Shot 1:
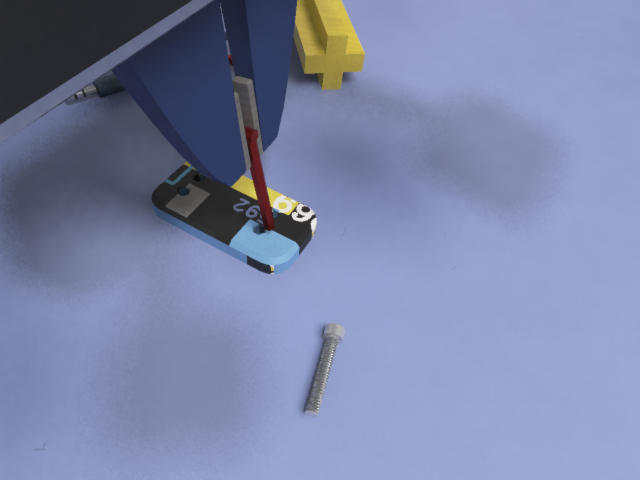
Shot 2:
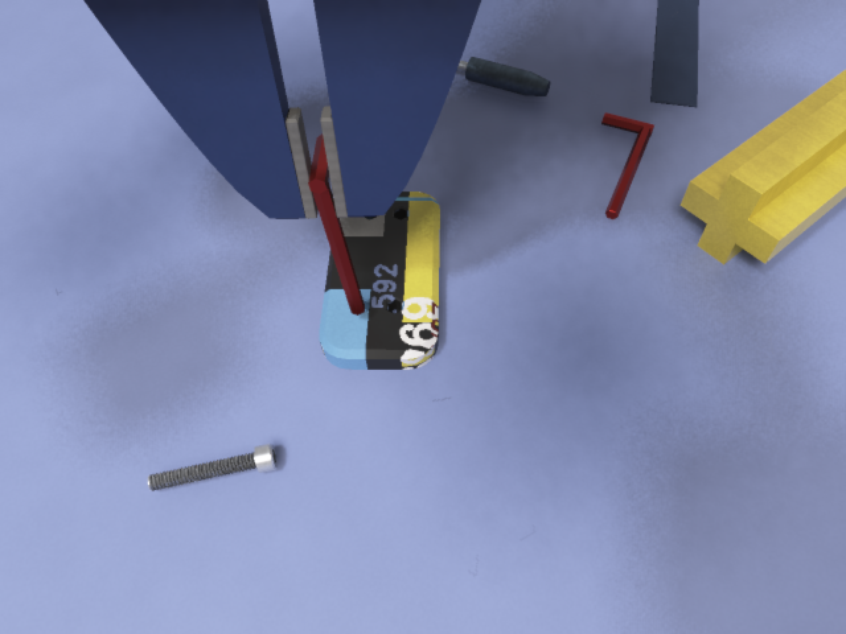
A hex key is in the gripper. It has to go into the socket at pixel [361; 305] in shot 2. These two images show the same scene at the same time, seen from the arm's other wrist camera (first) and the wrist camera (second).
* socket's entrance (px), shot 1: [259, 229]
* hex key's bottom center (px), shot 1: [269, 227]
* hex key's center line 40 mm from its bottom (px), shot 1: [248, 135]
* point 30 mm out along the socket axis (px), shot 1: [258, 164]
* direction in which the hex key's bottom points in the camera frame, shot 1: [0.06, 0.60, 0.80]
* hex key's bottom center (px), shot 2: [358, 310]
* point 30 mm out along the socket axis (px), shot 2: [345, 226]
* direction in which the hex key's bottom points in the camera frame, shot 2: [0.13, 0.65, 0.75]
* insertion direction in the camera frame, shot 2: [0.04, 0.56, 0.83]
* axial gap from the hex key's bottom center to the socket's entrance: 3.8 mm
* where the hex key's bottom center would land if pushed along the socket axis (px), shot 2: [360, 318]
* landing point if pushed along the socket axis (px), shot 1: [269, 234]
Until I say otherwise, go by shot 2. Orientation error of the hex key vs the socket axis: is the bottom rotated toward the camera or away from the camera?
toward
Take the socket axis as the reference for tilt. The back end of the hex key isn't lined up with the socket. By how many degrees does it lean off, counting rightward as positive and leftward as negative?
-4°
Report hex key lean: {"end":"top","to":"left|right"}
{"end":"top","to":"left"}
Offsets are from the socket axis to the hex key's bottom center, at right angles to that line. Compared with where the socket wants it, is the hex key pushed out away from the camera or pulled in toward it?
Pulled in
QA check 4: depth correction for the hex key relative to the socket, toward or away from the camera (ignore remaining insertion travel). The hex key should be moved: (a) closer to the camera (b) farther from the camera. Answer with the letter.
b
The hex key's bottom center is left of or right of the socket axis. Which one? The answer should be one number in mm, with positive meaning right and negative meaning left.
-1.0
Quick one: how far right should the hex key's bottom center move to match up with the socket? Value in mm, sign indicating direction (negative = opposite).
1.0
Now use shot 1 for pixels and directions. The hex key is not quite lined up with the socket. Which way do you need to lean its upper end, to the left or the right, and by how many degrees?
To the right, 9°
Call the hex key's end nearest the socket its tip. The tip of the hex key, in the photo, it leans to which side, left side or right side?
right
